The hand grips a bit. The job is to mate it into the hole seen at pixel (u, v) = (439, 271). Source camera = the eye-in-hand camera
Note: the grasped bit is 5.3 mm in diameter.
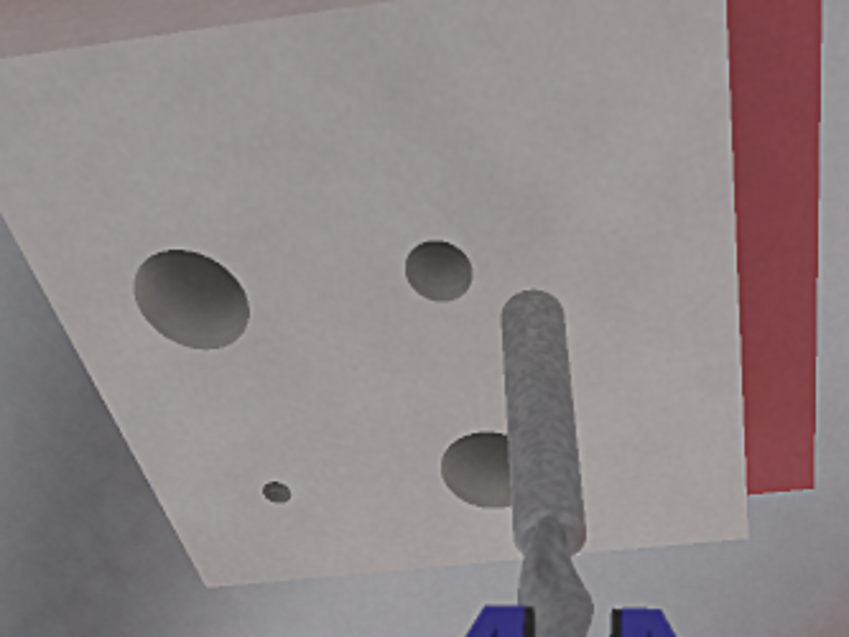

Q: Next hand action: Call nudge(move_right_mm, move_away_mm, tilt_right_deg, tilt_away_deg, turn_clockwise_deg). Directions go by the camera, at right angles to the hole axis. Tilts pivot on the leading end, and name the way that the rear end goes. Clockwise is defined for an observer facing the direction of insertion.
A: nudge(-8.2, 1.4, -5, -1, 0)
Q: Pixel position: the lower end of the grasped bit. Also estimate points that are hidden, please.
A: (532,313)
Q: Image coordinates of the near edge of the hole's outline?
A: (440,240)
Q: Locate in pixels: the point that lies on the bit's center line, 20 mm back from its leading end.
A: (545,480)
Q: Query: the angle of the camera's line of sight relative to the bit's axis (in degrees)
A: 36°
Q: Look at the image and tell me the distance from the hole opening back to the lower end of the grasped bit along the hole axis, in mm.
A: 6 mm
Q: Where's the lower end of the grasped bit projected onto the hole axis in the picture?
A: (433,314)
